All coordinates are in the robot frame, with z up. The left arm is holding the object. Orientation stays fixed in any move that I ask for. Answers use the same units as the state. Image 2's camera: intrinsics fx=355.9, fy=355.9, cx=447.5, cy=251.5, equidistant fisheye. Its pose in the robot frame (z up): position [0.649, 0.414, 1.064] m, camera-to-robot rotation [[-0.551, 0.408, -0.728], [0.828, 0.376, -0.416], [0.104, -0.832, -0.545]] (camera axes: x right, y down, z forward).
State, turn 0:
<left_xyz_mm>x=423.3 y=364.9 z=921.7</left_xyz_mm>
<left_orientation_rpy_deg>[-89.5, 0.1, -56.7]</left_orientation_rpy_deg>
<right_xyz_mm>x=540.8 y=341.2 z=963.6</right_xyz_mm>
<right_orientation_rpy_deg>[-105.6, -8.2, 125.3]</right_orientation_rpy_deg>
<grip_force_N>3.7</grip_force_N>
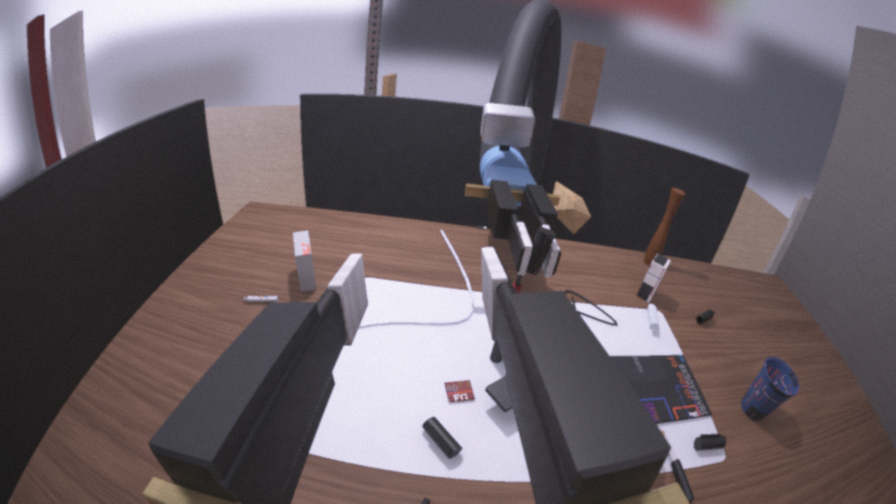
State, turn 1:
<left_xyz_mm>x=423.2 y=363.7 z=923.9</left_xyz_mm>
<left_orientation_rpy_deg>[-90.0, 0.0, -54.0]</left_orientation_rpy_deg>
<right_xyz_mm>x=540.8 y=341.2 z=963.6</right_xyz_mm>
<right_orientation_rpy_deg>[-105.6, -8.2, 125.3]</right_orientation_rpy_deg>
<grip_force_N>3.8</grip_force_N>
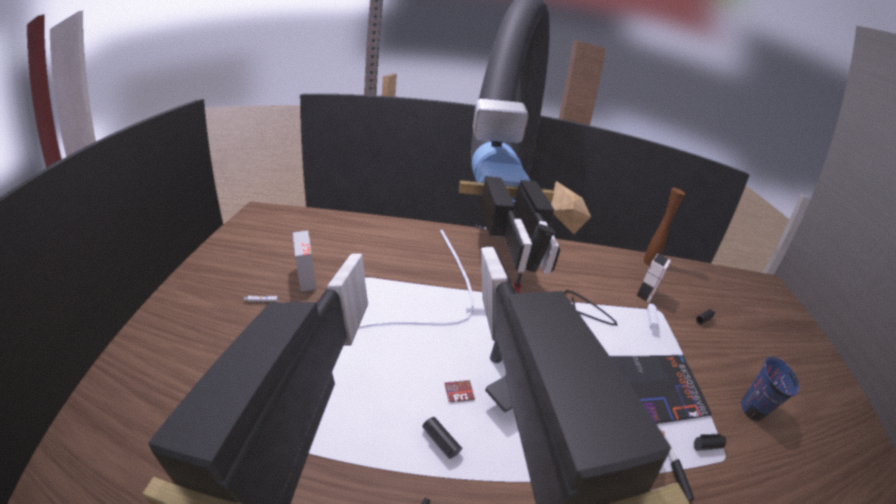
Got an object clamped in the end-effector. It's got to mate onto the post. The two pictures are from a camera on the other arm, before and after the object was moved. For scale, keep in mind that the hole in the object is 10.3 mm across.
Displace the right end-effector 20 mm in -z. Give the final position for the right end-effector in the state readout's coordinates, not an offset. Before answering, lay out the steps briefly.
Now at x=540.8 y=341.2 z=963.6
Move by x=0.0 y=0.0 z=-20.0
x: 540.8 + 0.0 = 540.8
y: 341.2 + 0.0 = 341.2
z: 963.6 - 20.0 = 943.6
Final answer: x=540.8 y=341.2 z=943.6
